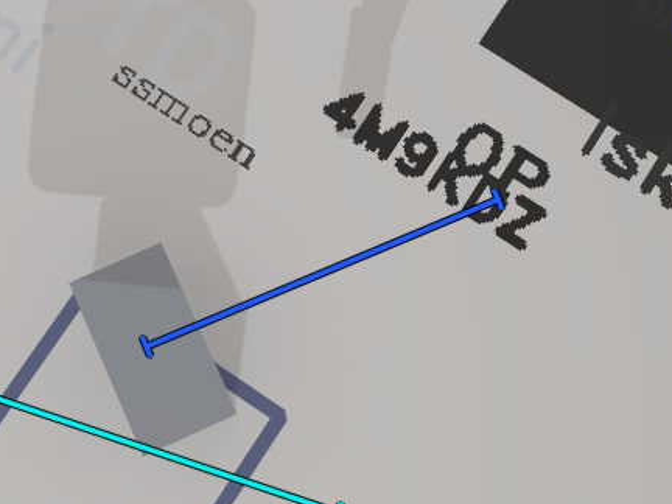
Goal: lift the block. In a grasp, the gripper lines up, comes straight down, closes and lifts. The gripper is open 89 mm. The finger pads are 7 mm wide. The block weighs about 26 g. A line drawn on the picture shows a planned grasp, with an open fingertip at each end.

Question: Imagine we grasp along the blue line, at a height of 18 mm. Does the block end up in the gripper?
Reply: No.
